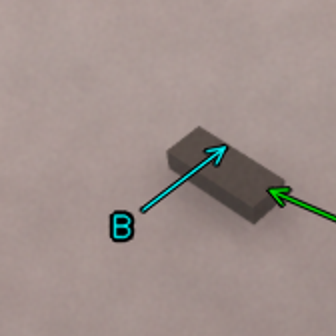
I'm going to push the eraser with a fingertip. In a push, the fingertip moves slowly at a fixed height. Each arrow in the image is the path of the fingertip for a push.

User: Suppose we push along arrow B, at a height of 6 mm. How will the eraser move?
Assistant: It slides, and turns clockwise by about 55° (seen from above).

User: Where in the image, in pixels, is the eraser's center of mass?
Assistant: (225, 174)

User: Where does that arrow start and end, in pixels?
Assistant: From (143, 209) to (224, 147)
